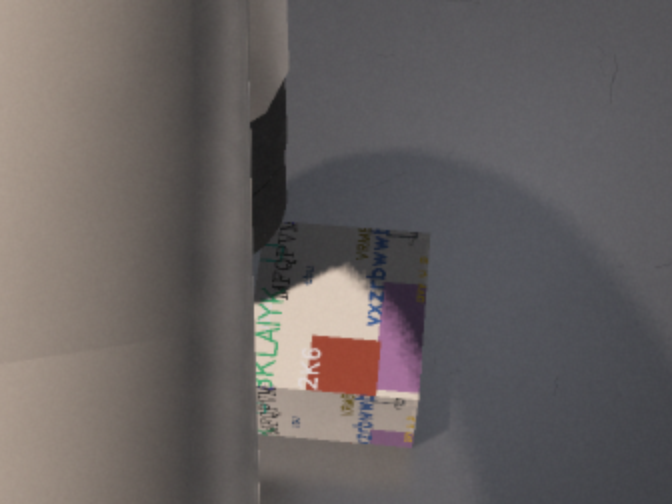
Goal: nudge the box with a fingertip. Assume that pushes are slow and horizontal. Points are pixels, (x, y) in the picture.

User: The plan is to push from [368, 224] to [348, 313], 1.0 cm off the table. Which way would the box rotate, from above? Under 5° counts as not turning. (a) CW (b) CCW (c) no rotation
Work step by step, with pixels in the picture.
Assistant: In the picture, it goes mostly down.
The center of mass is at [338, 333]. Projected to the push's height, it's at [338, 346].
The push's line passes through the center of mass.
Pushing down, through the center of mass, slides it with almost no turn.
Answer: c
